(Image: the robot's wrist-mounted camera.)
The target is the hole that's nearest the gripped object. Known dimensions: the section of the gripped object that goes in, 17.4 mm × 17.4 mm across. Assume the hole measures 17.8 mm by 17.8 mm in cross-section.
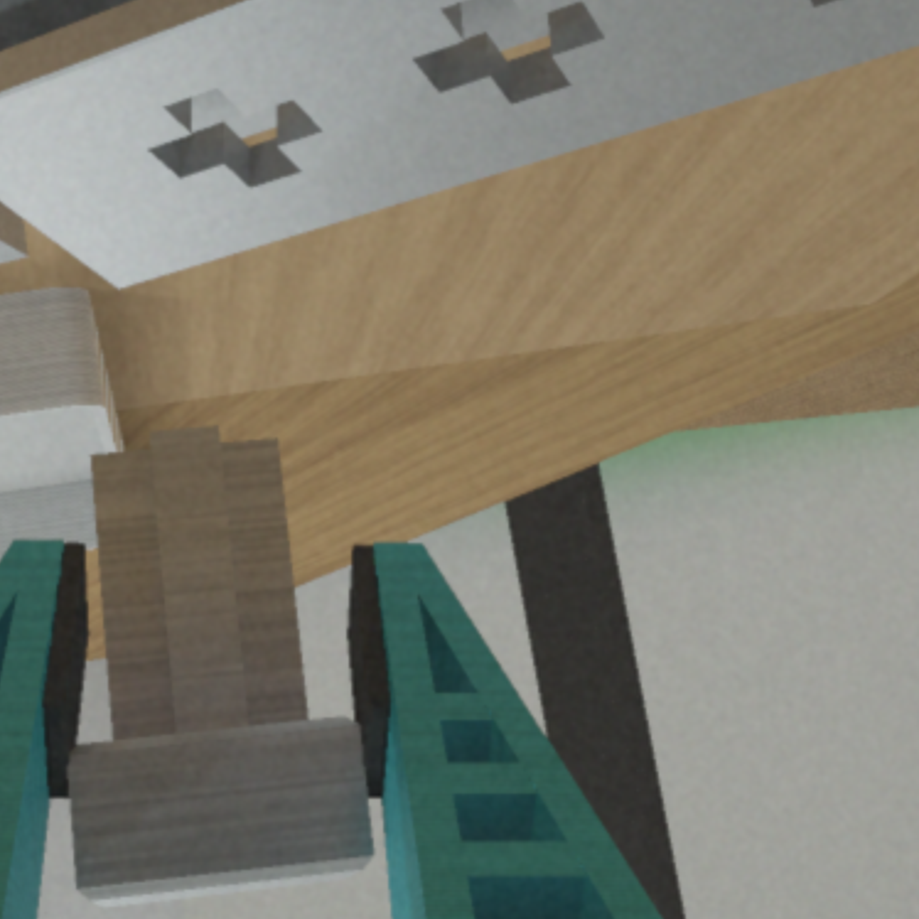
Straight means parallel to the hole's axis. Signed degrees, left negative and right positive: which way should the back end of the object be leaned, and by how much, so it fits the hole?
-5°
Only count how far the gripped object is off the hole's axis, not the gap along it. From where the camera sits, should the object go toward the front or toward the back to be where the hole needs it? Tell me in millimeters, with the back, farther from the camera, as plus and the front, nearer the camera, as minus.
+3.9 mm
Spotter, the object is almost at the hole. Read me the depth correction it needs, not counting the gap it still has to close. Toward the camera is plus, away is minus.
-3.9 mm
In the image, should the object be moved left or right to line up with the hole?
Right
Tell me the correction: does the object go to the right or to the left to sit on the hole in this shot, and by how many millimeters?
To the right, 5.1 millimeters
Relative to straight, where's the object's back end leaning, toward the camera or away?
It's leaning away from the camera.
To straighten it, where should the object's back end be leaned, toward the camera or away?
It should be leaned toward the camera.
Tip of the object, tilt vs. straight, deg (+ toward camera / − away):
8°
